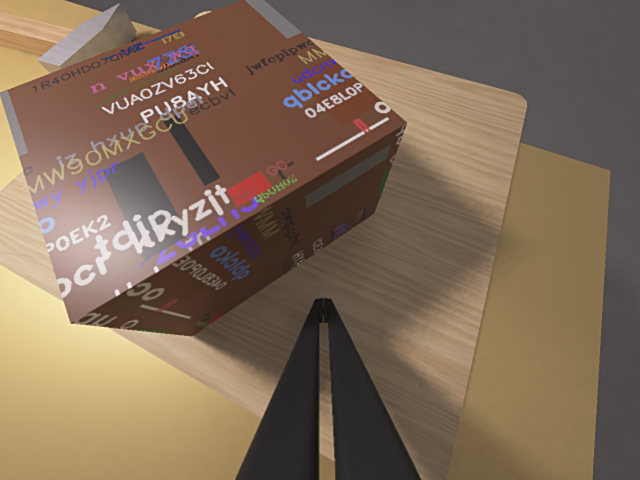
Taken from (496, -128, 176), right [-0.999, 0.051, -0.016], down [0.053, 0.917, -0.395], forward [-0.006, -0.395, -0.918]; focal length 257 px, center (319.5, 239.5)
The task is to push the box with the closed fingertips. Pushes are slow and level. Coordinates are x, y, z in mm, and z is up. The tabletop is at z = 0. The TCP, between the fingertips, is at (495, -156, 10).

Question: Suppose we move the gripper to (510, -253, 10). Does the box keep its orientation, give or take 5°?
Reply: No

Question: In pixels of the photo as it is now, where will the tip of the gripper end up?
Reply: (297, 178)
